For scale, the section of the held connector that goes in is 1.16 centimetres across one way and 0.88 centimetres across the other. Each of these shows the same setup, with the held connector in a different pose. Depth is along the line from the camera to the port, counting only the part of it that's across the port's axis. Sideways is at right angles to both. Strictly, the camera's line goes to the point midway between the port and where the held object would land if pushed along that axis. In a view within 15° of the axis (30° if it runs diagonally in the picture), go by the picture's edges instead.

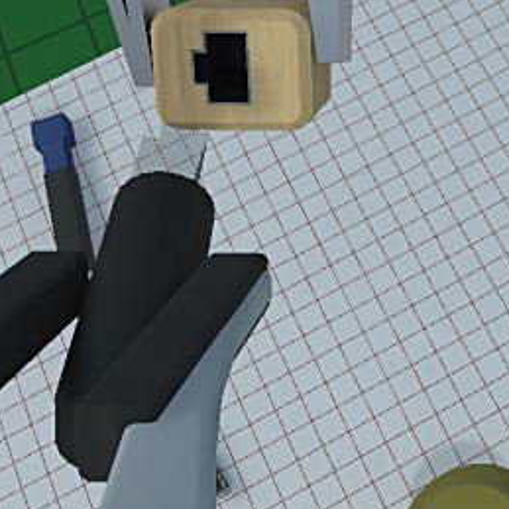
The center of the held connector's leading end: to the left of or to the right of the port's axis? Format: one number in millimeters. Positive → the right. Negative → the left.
-0.6
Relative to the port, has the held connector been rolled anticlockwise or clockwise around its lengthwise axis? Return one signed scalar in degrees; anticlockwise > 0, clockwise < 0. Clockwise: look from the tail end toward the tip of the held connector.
-22

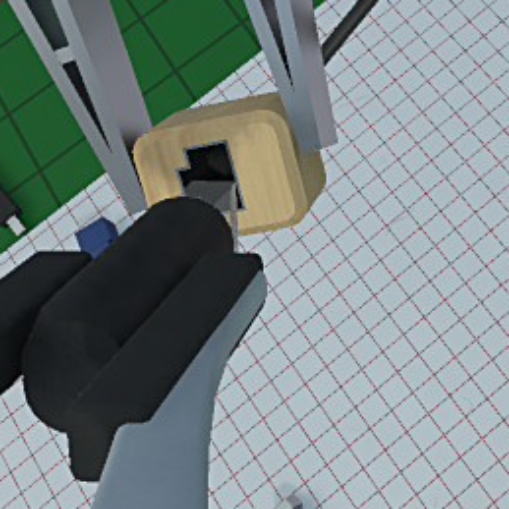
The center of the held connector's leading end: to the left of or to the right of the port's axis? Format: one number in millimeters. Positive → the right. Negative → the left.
6.3
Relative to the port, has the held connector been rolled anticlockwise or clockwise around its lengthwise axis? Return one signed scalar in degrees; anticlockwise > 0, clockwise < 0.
-13

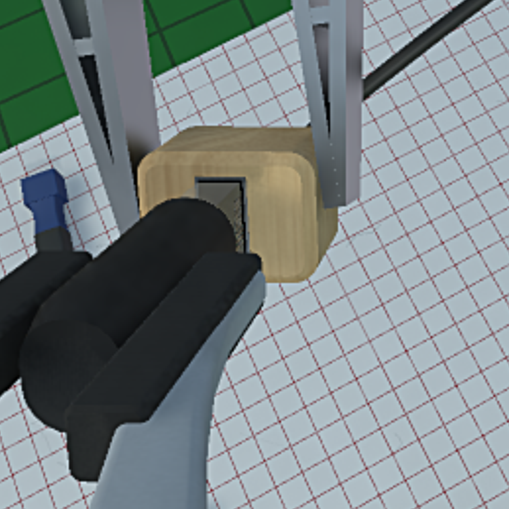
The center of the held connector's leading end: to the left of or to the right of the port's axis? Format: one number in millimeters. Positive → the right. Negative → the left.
0.0
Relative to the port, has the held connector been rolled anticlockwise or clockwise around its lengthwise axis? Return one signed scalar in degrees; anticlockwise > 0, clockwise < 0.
0

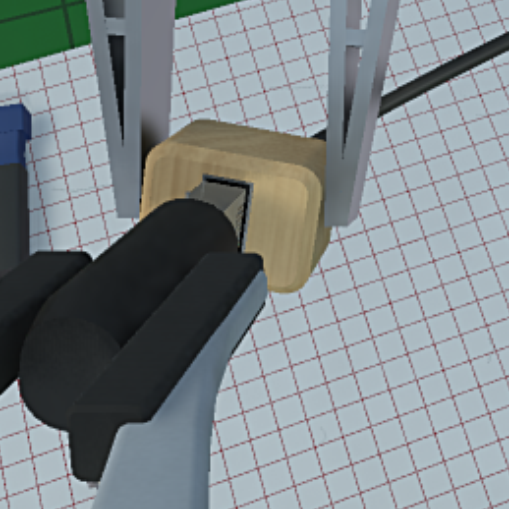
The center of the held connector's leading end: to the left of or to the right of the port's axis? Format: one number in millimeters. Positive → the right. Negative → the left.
-0.1
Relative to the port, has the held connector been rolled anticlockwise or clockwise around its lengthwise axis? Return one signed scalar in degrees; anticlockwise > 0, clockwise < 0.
0

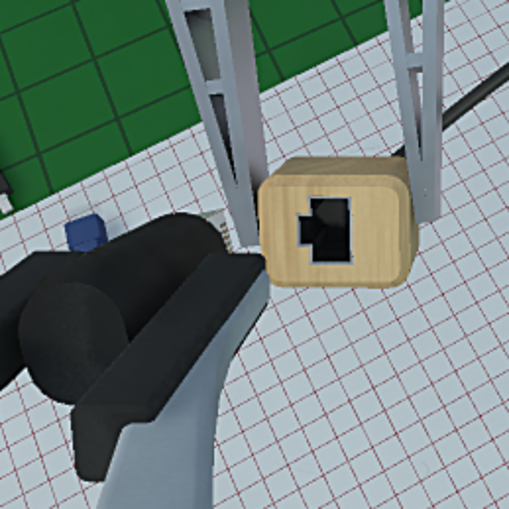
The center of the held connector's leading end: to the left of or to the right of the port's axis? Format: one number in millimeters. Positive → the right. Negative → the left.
-12.8
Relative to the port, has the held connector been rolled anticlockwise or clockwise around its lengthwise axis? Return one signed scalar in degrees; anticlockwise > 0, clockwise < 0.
13

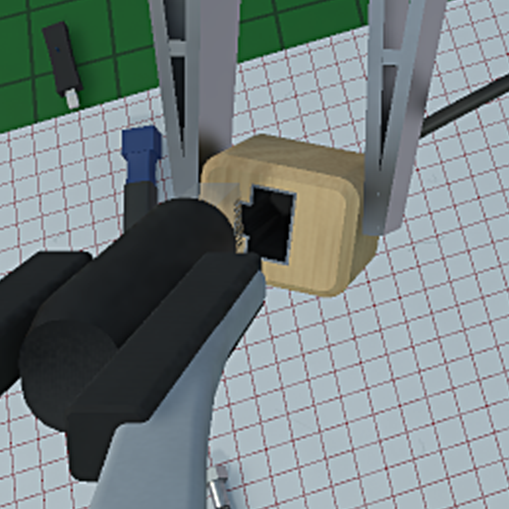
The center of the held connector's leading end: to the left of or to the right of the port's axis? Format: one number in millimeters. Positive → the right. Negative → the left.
-2.0
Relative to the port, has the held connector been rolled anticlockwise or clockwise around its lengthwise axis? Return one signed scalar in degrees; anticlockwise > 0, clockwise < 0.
9

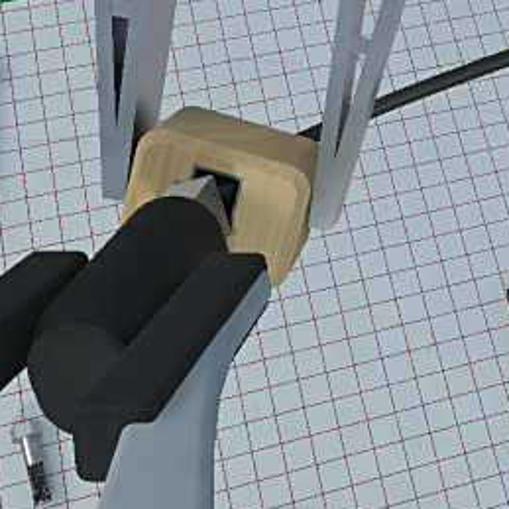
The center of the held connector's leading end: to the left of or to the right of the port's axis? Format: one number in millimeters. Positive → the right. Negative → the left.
-0.1
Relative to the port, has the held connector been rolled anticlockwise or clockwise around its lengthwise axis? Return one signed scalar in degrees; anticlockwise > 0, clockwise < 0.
31

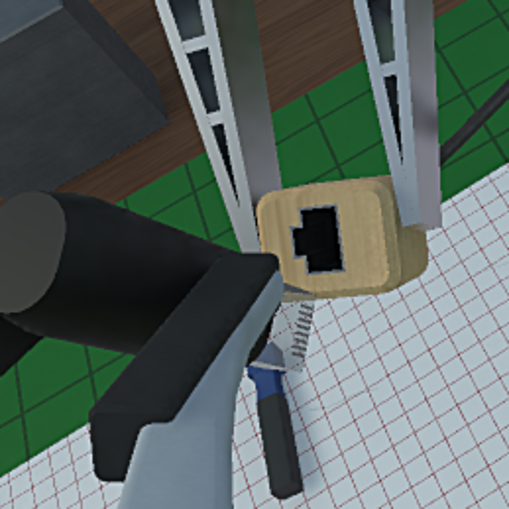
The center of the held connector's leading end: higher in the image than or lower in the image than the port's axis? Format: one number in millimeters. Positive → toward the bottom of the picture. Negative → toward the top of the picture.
12.2
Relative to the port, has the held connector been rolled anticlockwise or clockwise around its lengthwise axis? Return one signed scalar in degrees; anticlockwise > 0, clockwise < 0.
-9
